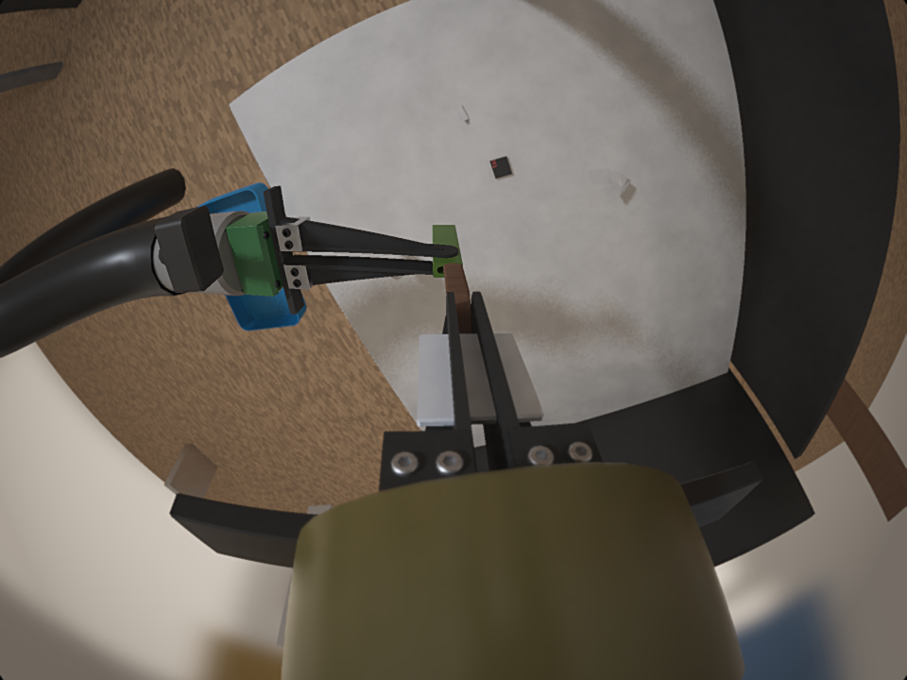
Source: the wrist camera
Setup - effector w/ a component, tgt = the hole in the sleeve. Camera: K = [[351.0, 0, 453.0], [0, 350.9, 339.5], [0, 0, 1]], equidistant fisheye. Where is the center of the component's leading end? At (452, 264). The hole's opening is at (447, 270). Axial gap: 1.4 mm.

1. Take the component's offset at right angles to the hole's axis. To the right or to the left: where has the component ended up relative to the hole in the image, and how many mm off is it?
To the right, 2.8 mm

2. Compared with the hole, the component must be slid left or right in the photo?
Left

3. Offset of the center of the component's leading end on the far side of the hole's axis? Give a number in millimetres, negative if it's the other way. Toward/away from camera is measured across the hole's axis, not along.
-3.6

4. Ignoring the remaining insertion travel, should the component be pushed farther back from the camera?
Yes.

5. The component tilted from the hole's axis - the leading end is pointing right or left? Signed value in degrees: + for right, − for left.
-1

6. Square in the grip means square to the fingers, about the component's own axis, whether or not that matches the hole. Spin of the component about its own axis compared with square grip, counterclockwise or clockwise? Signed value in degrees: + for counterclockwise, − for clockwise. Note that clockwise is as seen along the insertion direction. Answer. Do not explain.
0

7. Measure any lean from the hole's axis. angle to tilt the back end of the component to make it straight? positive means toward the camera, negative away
-7°
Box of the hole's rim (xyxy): [437, 266, 458, 273]
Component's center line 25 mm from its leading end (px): (455, 281)
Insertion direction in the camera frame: [-0.06, -0.61, 0.79]
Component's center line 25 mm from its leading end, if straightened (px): (455, 287)
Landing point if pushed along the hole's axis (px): (452, 263)
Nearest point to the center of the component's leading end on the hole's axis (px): (447, 271)
